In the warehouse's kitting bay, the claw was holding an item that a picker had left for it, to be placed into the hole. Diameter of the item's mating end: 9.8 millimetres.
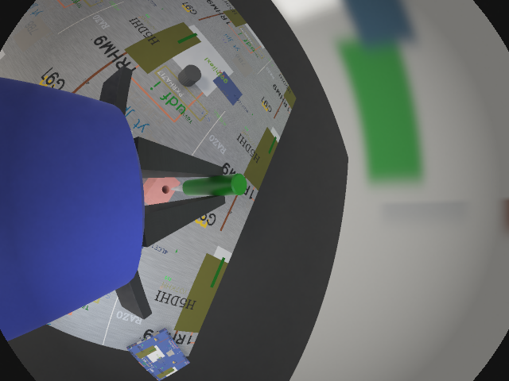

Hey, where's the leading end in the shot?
[171, 189]
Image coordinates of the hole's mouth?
[165, 189]
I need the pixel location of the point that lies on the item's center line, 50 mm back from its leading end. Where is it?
[193, 187]
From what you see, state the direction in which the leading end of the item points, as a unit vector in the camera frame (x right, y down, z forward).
[-0.76, 0.02, 0.64]
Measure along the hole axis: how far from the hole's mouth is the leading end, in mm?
Unclear from this far: probably 9 to 33 mm. A closer look would settle it.
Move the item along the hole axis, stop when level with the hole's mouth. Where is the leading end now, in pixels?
[165, 189]
